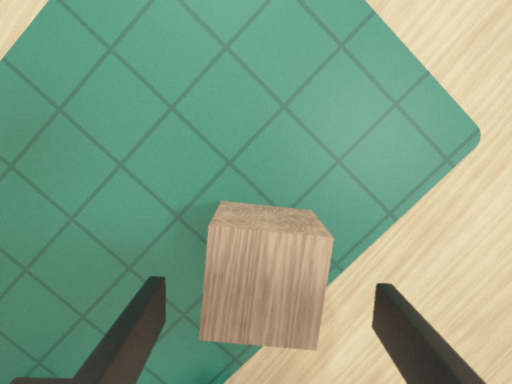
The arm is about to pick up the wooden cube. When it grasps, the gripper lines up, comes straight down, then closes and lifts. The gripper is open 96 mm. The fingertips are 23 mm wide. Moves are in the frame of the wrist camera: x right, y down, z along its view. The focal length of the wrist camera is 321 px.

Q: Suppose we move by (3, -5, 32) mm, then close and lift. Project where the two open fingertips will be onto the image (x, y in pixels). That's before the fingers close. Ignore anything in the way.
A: (187, 271) and (356, 276)

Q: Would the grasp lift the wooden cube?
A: Yes.

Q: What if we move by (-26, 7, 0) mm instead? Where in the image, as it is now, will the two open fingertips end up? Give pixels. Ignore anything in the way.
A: (112, 313) and (317, 319)

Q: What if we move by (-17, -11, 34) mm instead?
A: (154, 259) and (321, 264)

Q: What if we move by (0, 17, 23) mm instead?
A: (179, 315) and (356, 320)

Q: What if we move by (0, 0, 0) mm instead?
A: (167, 299) and (372, 305)

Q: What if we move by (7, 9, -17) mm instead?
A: (173, 333) and (403, 340)

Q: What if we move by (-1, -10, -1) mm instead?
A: (165, 275) and (371, 282)
